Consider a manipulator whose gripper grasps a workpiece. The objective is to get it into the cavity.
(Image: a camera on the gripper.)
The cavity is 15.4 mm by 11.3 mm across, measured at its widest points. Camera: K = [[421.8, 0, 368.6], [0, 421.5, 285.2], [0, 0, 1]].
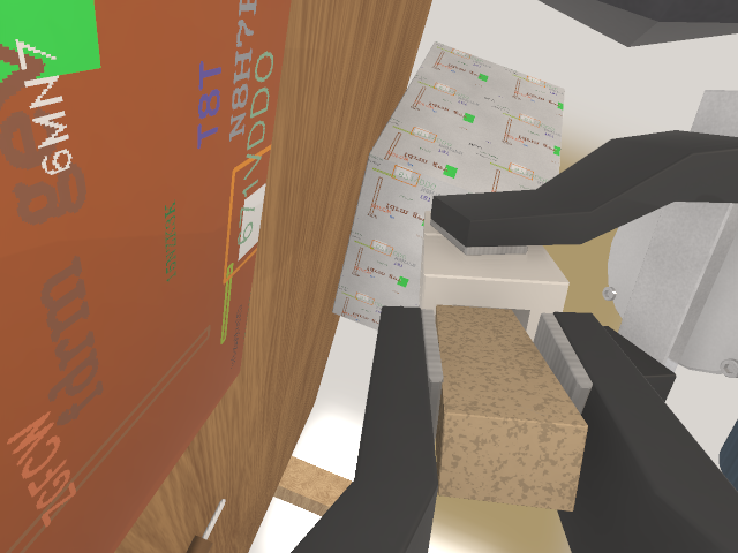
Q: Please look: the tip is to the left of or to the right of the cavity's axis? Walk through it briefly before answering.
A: Tip at [471, 331], cavity at [487, 331]
Gap along the axis ≈ 2.9 mm
Pushed straight in, it lands at [469, 324]
Its miss has a component of 16.0 px to the left
Scale that way ≈ 4.94 px/mm
Offset = 16.0 / 4.94 = 3.2 mm
=> Left

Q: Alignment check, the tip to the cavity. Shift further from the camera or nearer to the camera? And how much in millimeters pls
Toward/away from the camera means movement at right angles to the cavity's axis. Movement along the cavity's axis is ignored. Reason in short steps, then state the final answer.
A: Tip at [471, 331], cavity at [487, 331]
Gap along the axis ≈ 2.9 mm
Pushed straight in, it lands at [469, 324]
Its miss has a component of 9.9 px nearer to the camera
Scale that way ≈ 4.15 px/mm
Offset = 9.9 / 4.15 = 2.4 mm
=> Further, 2.4 mm

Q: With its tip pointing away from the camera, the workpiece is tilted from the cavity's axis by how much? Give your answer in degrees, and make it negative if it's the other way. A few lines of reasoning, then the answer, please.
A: Tip at [471, 331]
30 mm back along its center line: [493, 408]
If it were straight, that would be at [491, 445]
The difference has a component of 33.2 px nearer to the camera
At about 5.7 px/mm, that's 33.2 / 5.7 = 5.8 mm
Its back end leans asin(5.8 / 30) = 11° that way, so its tip points further from the camera
=> 11

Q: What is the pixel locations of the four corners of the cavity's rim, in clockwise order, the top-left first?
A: [452, 304], [530, 310], [521, 356], [447, 350]

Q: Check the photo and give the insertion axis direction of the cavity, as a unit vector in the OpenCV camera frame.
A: [0.12, -0.43, 0.90]

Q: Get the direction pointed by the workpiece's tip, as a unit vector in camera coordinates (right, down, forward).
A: [0.13, -0.24, 0.96]
